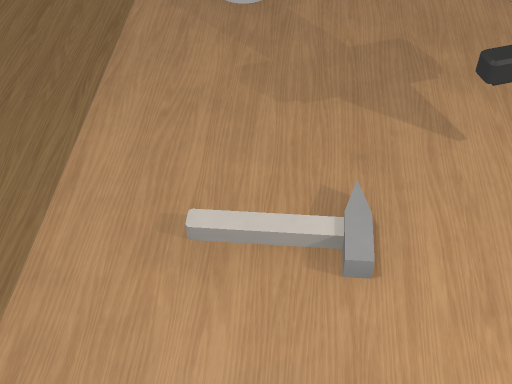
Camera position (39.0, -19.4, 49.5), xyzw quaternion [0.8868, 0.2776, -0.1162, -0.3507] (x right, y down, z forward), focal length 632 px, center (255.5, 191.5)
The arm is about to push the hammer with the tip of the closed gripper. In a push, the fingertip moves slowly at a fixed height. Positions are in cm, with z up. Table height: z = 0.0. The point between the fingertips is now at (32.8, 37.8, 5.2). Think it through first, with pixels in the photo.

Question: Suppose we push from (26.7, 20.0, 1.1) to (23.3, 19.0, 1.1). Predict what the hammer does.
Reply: Center of mass: (348, 234)
Path: (388, 237) to (353, 229)
Looking along the push, its line passes 0.9 cm right of the center of mass.
Pushing on the right turns it counterclockwise.
Answer: It slides, and turns counterclockwise by about 15° (seen from above).
